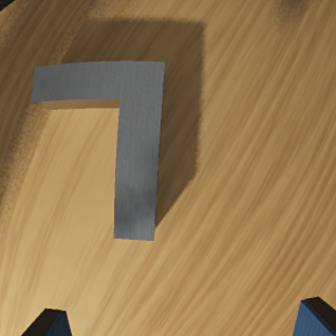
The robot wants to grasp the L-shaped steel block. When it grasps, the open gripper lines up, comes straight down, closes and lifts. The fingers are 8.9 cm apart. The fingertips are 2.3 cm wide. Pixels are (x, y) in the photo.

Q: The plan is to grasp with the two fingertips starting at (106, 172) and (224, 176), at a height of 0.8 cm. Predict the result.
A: It swings in the fingers, since they grip too far from its center of mass.
